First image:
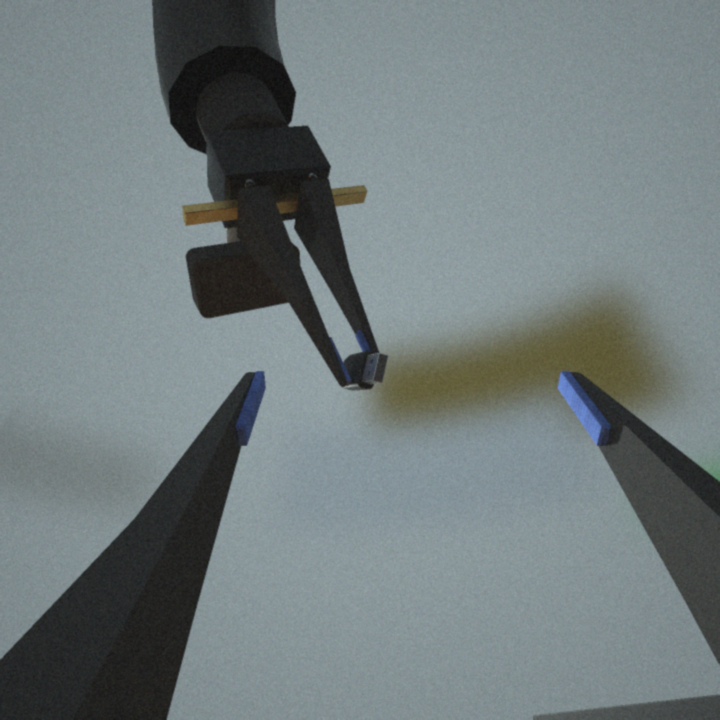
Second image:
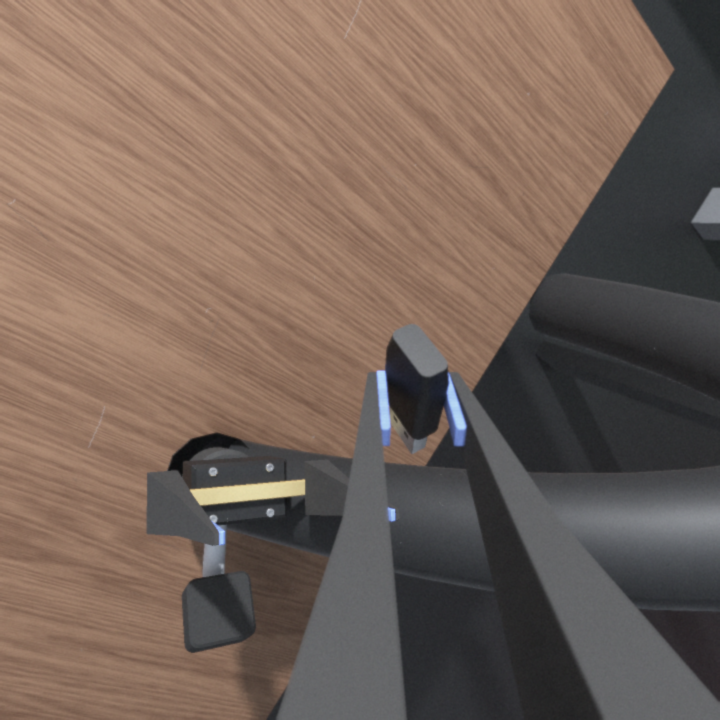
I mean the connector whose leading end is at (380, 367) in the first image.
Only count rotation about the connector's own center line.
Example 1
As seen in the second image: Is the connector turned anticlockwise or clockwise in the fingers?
Anticlockwise
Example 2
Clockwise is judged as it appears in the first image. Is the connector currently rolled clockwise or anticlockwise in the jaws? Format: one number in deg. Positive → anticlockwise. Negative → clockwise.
-29
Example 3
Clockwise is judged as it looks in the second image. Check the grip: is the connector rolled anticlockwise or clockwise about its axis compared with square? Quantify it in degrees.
29 degrees anticlockwise
